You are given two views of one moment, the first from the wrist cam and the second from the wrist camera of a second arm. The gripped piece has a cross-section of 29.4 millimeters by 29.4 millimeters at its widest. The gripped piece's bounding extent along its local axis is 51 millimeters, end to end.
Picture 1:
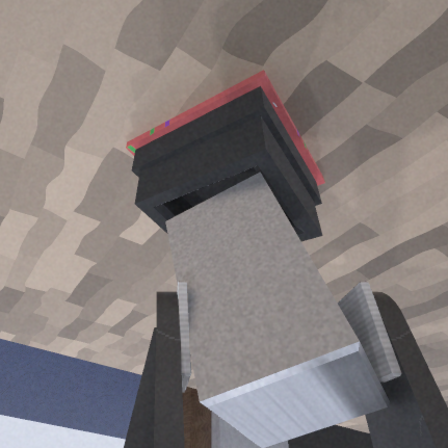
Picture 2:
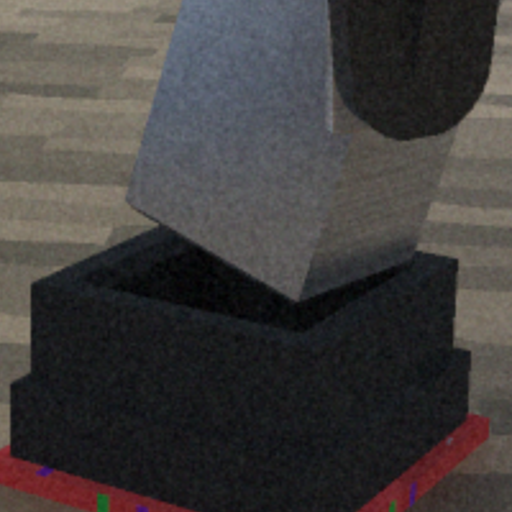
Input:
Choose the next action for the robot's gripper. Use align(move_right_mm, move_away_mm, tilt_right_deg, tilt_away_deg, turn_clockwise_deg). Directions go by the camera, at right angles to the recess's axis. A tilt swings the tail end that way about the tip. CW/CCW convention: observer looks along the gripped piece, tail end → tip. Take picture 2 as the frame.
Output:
align(-2.3, -1.0, -15, 6, -5)
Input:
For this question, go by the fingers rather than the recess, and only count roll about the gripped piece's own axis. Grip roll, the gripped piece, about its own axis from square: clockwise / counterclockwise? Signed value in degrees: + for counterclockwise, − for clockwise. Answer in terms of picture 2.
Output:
31
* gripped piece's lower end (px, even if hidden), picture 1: [231, 227]
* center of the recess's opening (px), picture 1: [230, 220]
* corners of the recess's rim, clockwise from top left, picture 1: [162, 208], [254, 172], [296, 231], [211, 256]
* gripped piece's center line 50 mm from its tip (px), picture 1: [300, 402]
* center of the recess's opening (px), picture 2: [251, 270]
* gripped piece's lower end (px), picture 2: [269, 236]
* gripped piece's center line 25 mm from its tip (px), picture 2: [322, 69]
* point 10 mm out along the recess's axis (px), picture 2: [253, 200]
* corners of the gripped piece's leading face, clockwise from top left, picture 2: [131, 208], [247, 178], [401, 263], [293, 303]
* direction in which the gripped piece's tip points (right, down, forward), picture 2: [-0.28, 0.91, 0.31]
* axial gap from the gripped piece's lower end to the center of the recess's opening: 4.6 mm
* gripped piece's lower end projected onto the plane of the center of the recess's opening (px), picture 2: [267, 268]
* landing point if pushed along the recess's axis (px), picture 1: [231, 215]
